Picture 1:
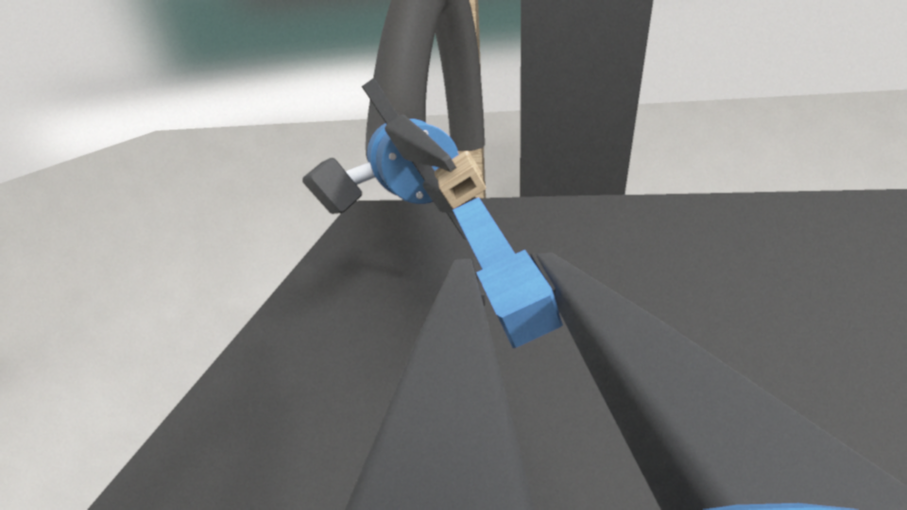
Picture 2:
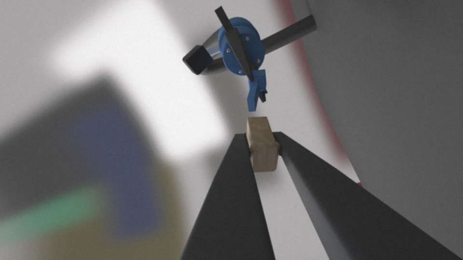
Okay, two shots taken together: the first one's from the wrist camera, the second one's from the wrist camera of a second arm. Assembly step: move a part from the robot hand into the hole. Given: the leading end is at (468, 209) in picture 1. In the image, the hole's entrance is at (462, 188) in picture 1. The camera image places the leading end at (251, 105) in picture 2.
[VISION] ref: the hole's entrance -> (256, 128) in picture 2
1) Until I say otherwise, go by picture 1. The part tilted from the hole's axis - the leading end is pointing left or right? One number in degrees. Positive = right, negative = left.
-6

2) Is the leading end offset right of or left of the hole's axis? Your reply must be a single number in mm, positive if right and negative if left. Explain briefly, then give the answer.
Leading end at (468, 209), hole at (462, 188)
Gap along the axis ≈ 30.3 mm
Pushed straight in, it lands at (461, 189)
Its miss has a component of 1.2 px left
Scale that way ≈ 2.11 px/mm
Offset = 1.2 / 2.11 = 0.6 mm
Answer: -0.6

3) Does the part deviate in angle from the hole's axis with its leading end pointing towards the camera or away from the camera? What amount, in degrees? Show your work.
If it were straight, the part would be seen about 19° from end-on
It's seen about 32° from end-on
Its rear end leans 32 - 19 = 13° away from the camera, so its leading end points towards the camera
Answer: 13° towards

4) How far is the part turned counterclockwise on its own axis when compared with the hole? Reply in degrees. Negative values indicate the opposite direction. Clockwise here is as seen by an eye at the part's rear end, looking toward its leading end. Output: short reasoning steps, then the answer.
Across its leading end, its midline runs from (455, 215) to (481, 203)
Matched to the hole, that would run from (456, 216) to (480, 201)
So it's rolled about 9° clockwise
Answer: -9

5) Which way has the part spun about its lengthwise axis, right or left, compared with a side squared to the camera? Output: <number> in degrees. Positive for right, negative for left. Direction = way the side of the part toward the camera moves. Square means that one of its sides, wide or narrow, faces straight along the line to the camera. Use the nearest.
5

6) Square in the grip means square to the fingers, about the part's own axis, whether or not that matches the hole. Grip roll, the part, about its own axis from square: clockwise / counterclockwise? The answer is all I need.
counterclockwise

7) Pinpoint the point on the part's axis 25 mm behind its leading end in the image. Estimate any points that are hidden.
(486, 241)

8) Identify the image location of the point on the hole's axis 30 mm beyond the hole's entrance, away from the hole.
(469, 208)

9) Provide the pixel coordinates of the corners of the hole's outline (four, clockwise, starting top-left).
(448, 189), (470, 175), (477, 186), (455, 200)

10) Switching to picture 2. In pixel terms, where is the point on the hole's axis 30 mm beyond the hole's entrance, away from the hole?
(251, 106)

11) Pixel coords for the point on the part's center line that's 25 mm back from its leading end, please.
(254, 92)

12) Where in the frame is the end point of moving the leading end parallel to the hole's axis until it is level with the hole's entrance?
(256, 127)
